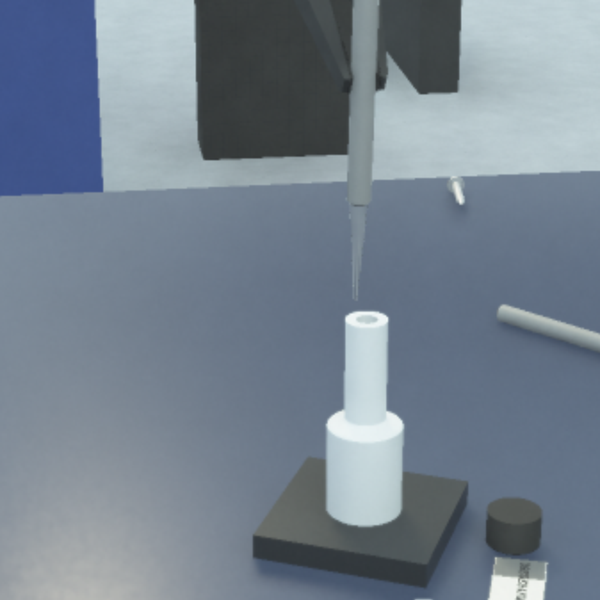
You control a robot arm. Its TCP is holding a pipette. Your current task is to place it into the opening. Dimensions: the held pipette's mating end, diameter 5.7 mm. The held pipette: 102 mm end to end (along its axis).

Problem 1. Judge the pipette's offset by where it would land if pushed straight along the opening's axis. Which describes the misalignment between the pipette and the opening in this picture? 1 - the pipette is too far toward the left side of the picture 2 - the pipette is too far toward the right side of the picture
1
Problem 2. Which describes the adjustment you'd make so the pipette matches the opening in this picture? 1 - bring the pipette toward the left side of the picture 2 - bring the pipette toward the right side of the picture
2
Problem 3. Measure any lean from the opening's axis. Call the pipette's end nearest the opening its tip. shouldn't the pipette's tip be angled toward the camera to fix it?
yes
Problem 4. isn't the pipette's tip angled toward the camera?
no
